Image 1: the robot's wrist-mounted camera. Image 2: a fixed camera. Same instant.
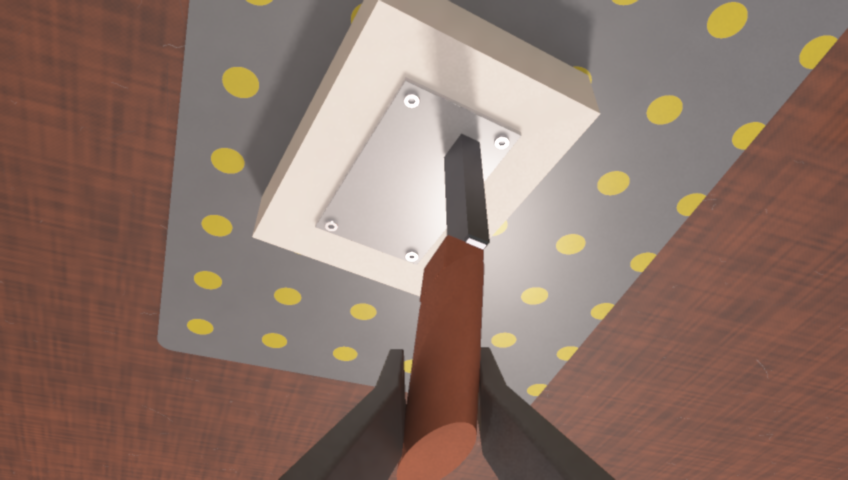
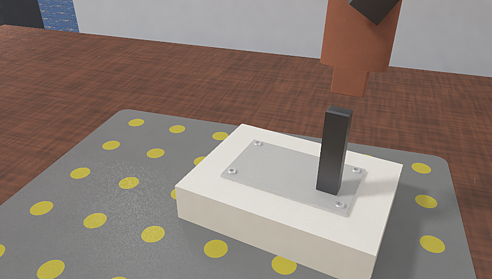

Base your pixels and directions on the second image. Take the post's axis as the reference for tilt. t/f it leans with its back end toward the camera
false
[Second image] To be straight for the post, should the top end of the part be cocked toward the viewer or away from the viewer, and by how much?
Toward the viewer, 6°
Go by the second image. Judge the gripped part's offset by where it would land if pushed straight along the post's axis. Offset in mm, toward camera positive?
-7 mm
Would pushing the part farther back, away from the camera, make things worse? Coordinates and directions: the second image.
Yes
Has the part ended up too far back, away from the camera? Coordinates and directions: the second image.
Yes
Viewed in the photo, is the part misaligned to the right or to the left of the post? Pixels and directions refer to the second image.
Right
